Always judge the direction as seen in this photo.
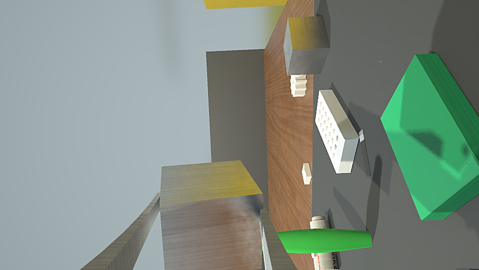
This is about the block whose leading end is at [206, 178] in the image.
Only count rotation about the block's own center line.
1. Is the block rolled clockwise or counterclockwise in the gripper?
counterclockwise
